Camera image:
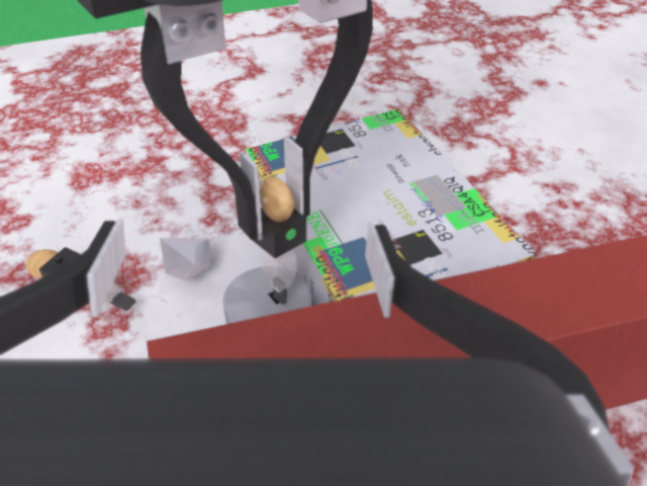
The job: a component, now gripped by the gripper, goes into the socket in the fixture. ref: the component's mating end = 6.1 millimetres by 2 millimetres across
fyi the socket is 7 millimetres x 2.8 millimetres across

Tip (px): [280, 300]
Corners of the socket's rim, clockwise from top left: [267, 293], [273, 290], [282, 301], [276, 305]
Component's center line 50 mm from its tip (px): [275, 198]
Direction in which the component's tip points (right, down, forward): [-0.02, 0.76, 0.65]
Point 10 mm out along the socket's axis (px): [273, 281]
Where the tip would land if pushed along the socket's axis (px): [280, 300]
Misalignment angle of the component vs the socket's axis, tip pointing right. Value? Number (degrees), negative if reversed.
-1
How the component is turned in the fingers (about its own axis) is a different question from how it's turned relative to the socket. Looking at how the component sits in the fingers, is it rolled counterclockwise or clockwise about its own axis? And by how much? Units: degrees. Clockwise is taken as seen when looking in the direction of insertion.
Counterclockwise, 8 degrees
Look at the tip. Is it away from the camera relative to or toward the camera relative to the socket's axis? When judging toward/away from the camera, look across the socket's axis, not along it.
Toward
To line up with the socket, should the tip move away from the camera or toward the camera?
Away
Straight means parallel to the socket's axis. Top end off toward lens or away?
away
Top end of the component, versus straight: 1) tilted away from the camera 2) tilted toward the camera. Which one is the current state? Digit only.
1
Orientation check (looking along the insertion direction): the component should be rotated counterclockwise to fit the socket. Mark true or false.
False
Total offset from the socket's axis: 2.7 mm
